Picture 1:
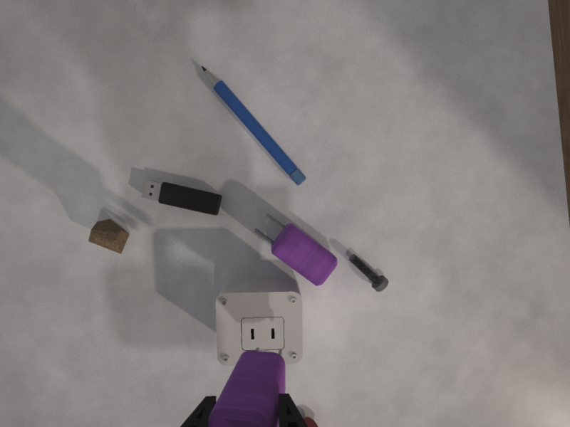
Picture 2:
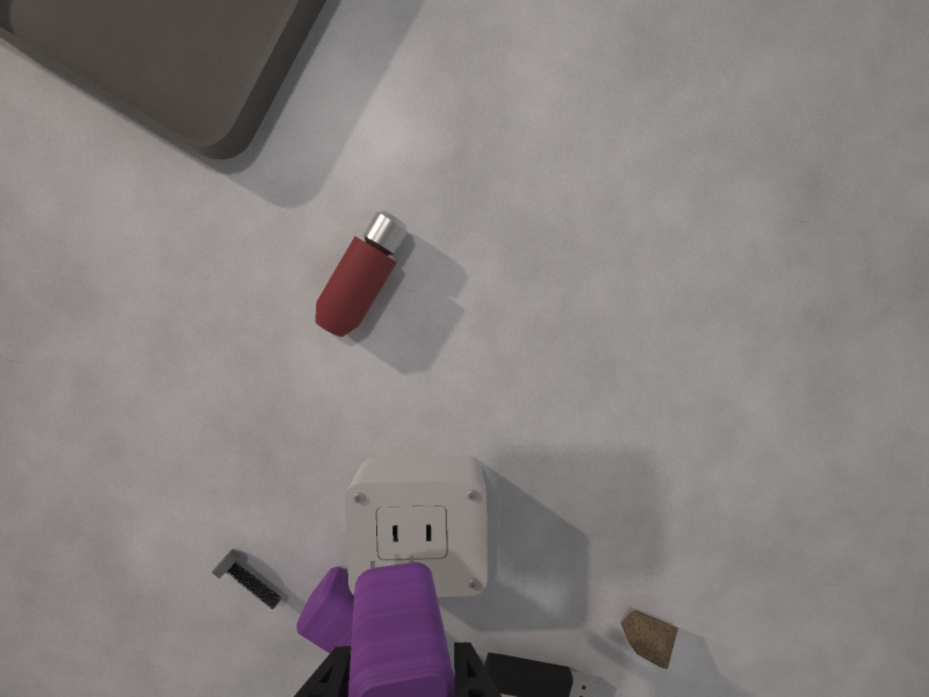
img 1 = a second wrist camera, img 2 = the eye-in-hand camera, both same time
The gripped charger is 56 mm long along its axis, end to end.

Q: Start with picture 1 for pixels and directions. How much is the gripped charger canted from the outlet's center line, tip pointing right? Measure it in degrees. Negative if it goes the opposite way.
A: +9.9

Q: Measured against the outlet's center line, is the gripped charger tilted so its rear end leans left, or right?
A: Left

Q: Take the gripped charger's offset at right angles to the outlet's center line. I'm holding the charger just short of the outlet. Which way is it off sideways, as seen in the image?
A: Right.

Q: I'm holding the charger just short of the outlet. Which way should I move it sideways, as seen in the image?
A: Left.
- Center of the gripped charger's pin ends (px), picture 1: [269, 353]
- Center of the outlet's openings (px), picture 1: [262, 333]
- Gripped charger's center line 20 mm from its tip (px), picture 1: [261, 378]
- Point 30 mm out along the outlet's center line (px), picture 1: [259, 363]
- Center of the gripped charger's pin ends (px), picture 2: [392, 566]
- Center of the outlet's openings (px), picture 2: [412, 533]
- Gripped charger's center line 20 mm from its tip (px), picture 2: [395, 607]
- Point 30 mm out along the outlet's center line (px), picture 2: [403, 584]
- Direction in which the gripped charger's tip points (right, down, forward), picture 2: [-0.20, -0.12, 0.97]
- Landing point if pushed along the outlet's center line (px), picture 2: [399, 533]
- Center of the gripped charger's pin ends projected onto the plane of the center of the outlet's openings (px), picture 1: [270, 333]
